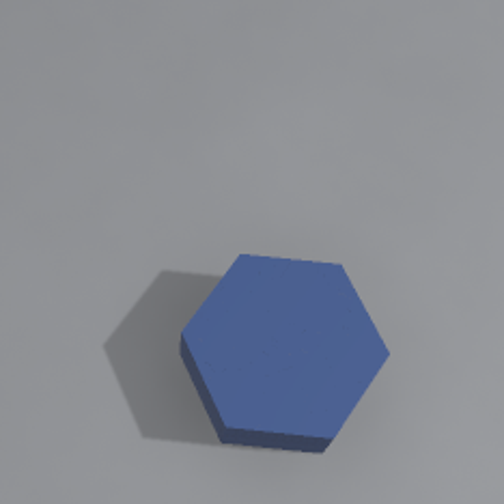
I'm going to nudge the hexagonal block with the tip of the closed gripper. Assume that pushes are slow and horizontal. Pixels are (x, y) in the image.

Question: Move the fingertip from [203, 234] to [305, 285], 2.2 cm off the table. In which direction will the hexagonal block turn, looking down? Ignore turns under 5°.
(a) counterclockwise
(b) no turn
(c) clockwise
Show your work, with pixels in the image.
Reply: In the image, it goes mostly right.
The center of mass is at [281, 353]. Projected to the push's height, it's at [283, 347].
The push's line passes above the center of mass.
Pushing right, above the center of mass, turns it clockwise.
Answer: c
